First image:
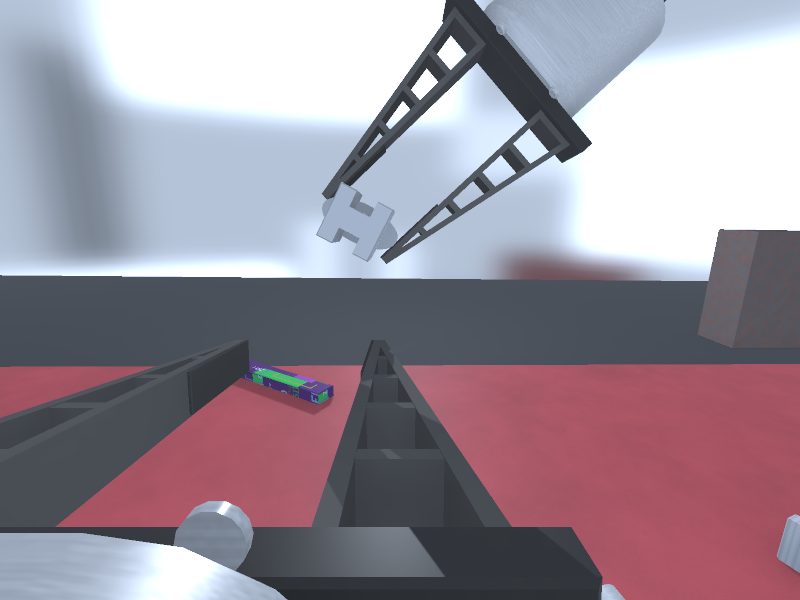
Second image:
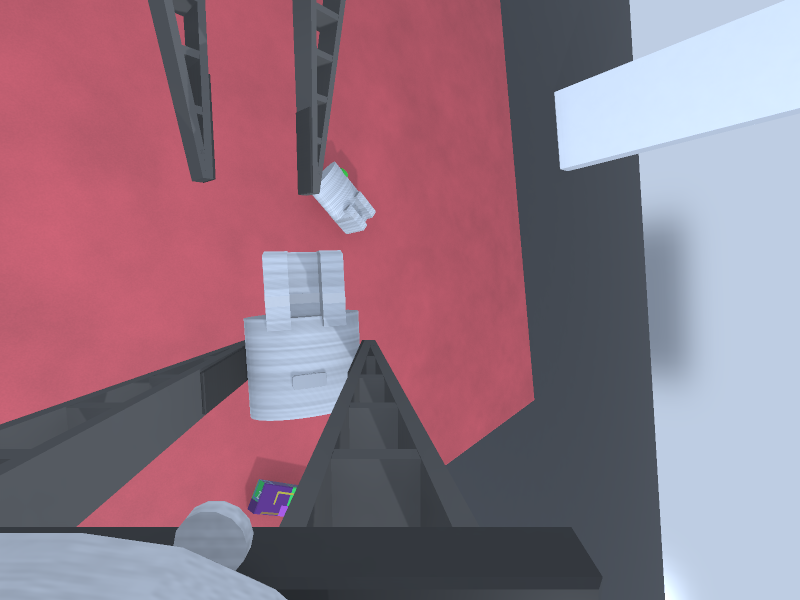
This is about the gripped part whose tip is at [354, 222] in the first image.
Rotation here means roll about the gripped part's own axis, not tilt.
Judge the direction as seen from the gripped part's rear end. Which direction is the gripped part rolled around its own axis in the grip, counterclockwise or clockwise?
Clockwise
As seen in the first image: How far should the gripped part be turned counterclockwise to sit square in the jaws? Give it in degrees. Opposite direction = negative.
-20
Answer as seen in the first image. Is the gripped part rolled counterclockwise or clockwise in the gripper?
Counterclockwise
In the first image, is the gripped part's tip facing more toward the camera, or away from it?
Toward
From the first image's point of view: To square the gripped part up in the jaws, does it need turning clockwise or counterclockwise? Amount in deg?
20 deg clockwise
